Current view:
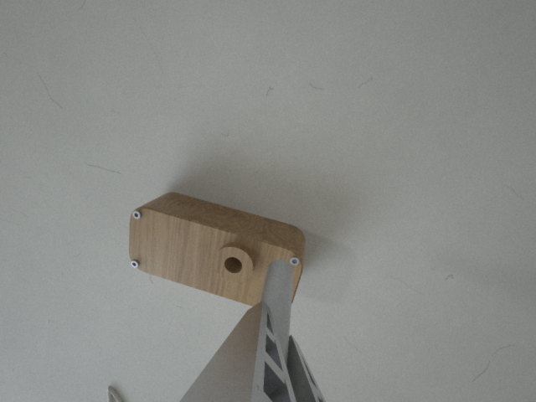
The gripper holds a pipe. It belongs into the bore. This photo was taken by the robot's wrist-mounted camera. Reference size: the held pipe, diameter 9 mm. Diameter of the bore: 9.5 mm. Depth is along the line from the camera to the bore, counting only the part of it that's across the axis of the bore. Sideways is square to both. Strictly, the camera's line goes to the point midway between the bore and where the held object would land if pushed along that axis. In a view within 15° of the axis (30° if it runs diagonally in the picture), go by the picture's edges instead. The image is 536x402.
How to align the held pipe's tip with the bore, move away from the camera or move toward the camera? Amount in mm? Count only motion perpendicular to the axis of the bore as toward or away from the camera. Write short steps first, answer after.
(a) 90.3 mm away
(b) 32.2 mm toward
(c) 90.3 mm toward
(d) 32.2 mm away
Tip at (280, 271), bore at (233, 265)
Gap along the axis ≈ 35.8 mm
Pushed straight in, it lands at (290, 227)
Its miss has a component of 57.4 px toward the camera
Scale that way ≈ 1.78 px/mm
Offset = 57.4 / 1.78 = 32.2 mm
So: d
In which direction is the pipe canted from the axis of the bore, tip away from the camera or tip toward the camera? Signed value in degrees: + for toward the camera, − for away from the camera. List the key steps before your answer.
Tip at (280, 271)
20 mm back along its center line: (273, 314)
If it were straight, that would be at (269, 314)
The difference has a component of 1.4 px toward the camera
At about 3.02 px/mm, that's 1.4 / 3.02 = 0.5 mm
Its rear end leans asin(0.5 / 20) = 1° that way, so its tip points away from the camera
So: -1
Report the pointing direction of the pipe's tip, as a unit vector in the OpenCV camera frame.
[0.14, -0.31, 0.94]
